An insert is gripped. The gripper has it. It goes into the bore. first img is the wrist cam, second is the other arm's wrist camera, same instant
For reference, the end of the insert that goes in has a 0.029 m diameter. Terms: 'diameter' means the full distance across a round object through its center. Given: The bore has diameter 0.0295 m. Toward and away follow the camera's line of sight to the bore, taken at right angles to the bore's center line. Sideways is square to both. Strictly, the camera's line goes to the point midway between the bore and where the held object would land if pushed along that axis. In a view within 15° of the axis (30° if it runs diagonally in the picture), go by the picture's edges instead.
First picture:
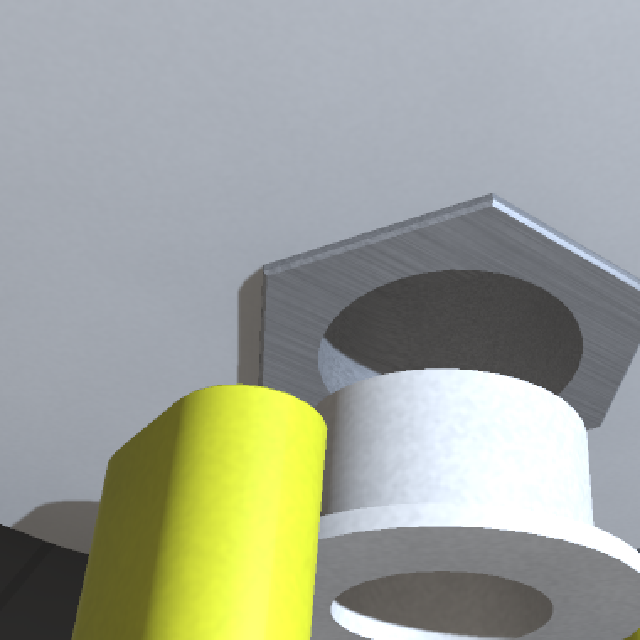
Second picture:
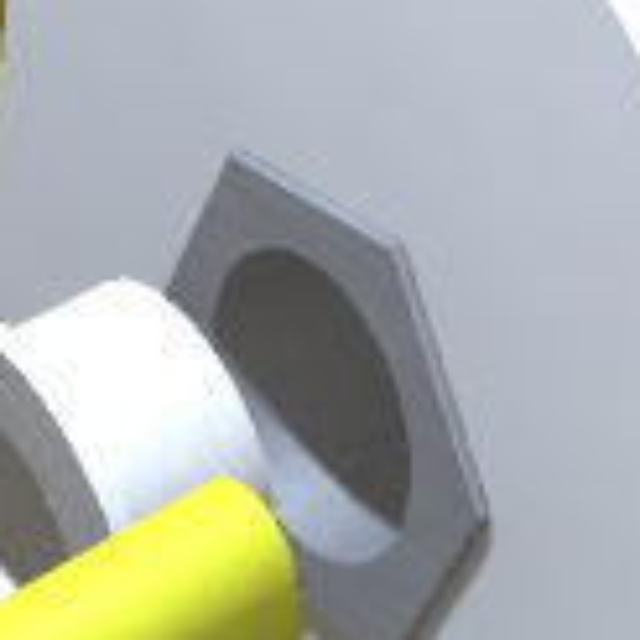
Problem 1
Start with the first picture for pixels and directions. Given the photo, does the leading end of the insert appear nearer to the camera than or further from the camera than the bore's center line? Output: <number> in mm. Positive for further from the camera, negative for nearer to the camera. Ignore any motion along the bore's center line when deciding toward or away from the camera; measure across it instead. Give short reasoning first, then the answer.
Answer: The first picture: leading end at (444, 444), bore at (451, 360)
The second picture: leading end at (174, 432), bore at (307, 405)
Let g be the gap along the axis, d the offset away from the first picture's camera, and s the offset to the right in the first picture
s ≈ -1.5 mm
In the first picture it looks 8.6 mm out along the axis: 0.79 g + 0.62 d = 8.6
In the second picture it looks -2.5 mm across the axis (down is positive): 1.0 d - 0.08 s = -2.5
Solving: g = 12.9 mm, d = -2.6 mm
=> -2.6
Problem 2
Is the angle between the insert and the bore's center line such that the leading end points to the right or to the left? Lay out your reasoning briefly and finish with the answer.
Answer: Leading end at (444, 444)
10 mm back along its center line: (443, 535)
If it were straight, that would be at (451, 531)
The difference has a component of 7.9 px to the left
At about 10.37 px/mm, that's 7.9 / 10.37 = 0.8 mm
Its back end leans asin(0.8 / 10) = 5° that way, so its leading end points to the right
=> right
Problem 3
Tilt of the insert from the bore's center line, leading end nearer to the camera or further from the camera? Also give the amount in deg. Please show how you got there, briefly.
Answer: If it were straight, the insert would be seen about 57° from end-on
It's seen about 62° from end-on
Its back end leans 62 - 57 = 5° further from the camera, so its leading end points nearer to the camera
=> 5° nearer
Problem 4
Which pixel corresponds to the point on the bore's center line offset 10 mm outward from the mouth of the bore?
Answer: (458, 434)
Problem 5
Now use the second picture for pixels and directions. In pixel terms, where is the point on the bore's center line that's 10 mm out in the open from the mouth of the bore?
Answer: (219, 443)
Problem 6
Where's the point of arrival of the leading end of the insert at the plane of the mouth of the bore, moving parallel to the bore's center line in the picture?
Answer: (288, 383)
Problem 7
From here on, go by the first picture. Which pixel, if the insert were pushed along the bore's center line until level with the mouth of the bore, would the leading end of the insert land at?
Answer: (437, 346)
